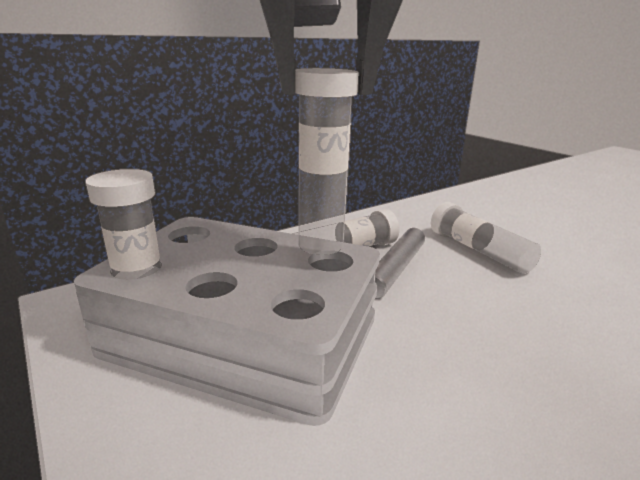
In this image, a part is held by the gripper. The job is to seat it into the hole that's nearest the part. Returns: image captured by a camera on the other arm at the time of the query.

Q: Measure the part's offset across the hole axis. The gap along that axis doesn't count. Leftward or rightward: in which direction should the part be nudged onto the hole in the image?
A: Rightward
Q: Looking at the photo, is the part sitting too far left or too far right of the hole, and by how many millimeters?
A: Too far left, 6.4 mm
